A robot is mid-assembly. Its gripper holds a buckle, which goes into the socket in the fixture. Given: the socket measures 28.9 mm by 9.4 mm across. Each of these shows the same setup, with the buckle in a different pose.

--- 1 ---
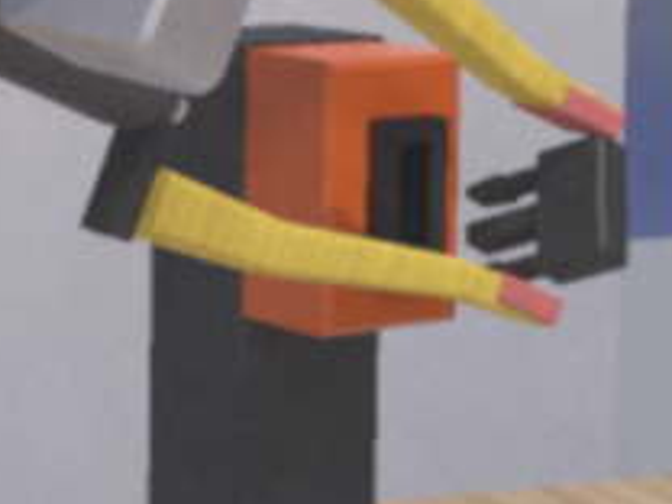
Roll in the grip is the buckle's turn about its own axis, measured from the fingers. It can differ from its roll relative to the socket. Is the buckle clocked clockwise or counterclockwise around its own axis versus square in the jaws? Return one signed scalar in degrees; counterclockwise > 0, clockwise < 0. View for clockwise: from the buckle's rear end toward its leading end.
-4
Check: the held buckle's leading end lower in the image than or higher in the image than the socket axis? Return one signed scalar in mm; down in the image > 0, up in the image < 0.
5.7
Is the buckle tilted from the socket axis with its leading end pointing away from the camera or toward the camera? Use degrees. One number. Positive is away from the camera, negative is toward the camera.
-11
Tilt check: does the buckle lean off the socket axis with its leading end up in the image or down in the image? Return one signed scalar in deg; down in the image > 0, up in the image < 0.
24
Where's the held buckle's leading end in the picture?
(474, 240)
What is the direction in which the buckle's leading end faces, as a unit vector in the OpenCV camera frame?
[-0.72, 0.30, 0.62]

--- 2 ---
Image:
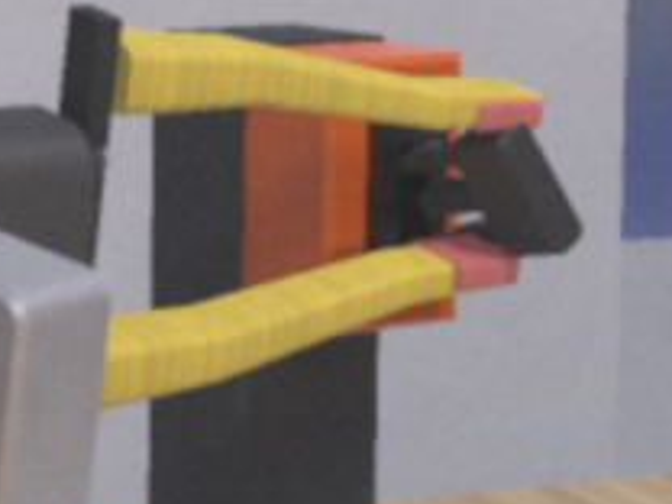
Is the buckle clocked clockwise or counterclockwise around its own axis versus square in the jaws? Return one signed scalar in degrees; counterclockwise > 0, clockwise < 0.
29
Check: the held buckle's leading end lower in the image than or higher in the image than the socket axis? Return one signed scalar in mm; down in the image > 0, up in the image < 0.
-1.7
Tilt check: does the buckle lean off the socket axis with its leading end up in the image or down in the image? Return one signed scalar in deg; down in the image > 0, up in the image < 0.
11
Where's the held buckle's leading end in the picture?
(430, 198)
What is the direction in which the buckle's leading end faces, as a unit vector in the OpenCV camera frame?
[-0.55, 0.13, 0.82]

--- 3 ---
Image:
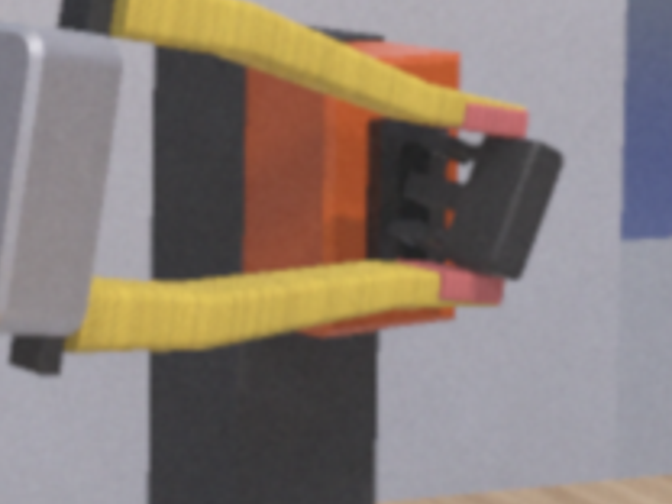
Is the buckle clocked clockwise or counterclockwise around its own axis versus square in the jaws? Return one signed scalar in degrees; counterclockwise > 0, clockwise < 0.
-17
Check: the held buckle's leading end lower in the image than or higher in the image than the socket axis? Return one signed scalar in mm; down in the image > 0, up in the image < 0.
-3.3
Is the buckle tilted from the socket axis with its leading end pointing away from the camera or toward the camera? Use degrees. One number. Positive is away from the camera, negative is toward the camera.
0
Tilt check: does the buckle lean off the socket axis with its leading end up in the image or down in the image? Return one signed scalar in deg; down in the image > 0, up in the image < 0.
0
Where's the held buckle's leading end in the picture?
(416, 188)
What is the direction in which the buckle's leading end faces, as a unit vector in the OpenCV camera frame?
[-0.55, -0.06, 0.83]
